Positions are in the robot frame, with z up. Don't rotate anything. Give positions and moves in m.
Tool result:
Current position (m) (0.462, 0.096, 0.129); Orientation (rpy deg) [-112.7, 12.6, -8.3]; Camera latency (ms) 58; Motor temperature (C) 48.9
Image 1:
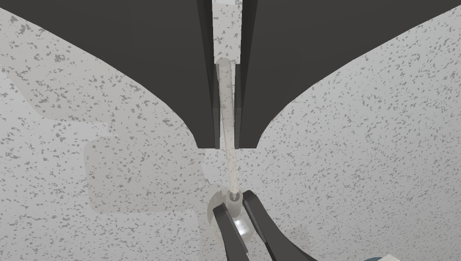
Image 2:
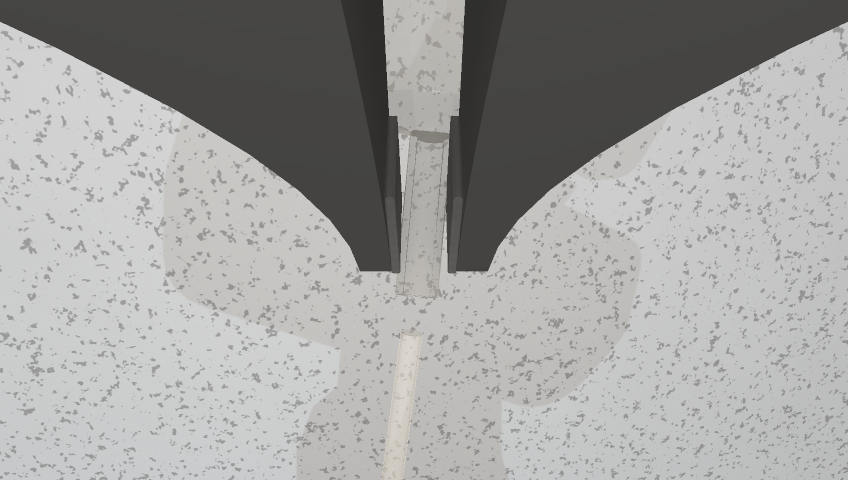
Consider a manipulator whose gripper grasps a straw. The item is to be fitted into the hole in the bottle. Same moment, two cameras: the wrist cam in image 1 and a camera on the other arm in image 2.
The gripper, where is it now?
(0.462, 0.096, 0.129)
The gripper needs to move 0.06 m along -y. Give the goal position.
(0.462, 0.036, 0.129)
